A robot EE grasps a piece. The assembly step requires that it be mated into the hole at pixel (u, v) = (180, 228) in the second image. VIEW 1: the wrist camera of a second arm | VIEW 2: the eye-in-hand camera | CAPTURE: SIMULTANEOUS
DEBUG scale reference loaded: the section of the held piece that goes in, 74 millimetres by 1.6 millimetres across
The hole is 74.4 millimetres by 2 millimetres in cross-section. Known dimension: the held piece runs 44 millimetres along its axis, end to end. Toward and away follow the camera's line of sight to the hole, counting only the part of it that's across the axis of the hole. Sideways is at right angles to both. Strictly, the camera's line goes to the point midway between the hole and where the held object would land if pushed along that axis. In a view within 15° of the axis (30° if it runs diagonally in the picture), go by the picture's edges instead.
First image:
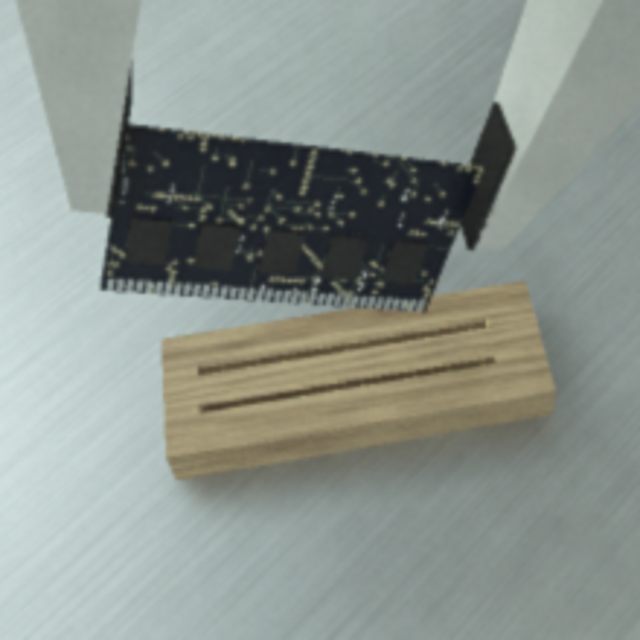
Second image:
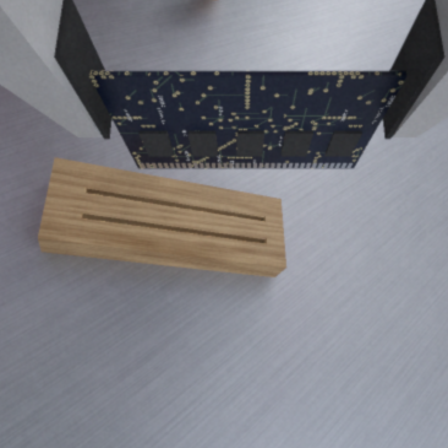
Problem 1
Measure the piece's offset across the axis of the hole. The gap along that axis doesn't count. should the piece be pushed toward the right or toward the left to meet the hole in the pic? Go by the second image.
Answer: toward the left
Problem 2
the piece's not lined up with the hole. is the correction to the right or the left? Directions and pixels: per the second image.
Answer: to the left
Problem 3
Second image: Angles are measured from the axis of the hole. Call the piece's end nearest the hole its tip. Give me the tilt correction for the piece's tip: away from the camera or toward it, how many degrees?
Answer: Toward the camera, 16°
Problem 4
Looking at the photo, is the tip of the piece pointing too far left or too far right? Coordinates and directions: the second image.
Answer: It's pointing too far right.
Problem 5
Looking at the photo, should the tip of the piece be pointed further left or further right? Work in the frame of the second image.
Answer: It should be pointed further left.
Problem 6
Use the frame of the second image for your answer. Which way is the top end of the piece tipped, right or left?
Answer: It's tipped left.
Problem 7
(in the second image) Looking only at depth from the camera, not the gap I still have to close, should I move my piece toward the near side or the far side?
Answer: Toward the near side.
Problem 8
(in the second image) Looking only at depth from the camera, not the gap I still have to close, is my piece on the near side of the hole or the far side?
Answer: It's on the far side.
